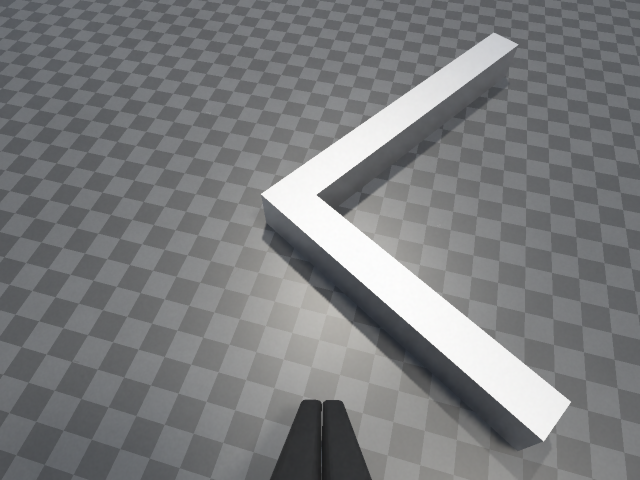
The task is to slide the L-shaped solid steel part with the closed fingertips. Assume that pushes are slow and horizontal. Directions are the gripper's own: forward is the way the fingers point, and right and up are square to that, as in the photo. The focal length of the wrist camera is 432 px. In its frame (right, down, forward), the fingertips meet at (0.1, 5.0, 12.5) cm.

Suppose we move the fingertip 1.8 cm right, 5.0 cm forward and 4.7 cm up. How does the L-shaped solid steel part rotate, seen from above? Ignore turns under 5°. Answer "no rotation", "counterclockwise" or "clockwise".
no rotation
